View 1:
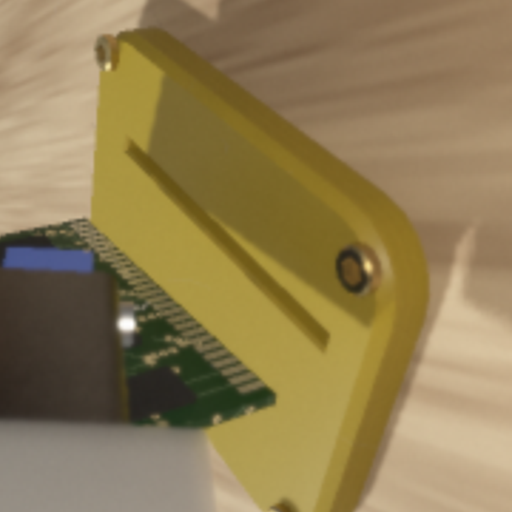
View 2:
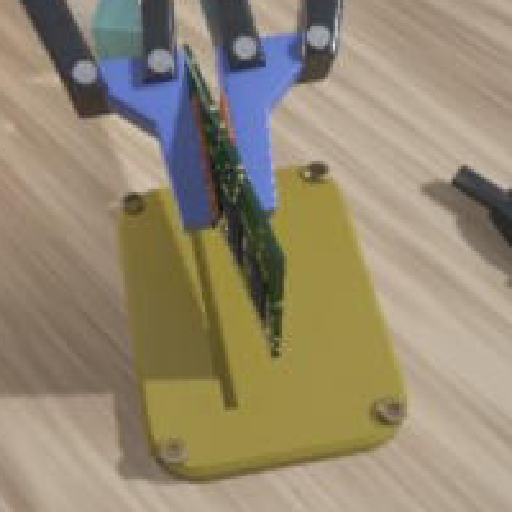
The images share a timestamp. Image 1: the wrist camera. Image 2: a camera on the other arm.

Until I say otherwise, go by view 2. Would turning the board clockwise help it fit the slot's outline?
Yes.
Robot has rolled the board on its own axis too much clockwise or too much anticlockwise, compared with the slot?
anticlockwise
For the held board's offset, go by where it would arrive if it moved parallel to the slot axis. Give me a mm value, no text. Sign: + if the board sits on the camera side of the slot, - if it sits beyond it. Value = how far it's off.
-5
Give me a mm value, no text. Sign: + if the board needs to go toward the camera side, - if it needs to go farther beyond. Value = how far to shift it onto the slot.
5
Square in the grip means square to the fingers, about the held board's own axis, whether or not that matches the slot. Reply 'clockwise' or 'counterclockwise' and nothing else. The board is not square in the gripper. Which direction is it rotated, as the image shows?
counterclockwise
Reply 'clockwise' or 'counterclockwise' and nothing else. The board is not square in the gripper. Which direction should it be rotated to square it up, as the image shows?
clockwise
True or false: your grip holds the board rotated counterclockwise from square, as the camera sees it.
True
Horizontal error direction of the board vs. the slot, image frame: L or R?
R
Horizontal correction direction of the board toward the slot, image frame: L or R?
L
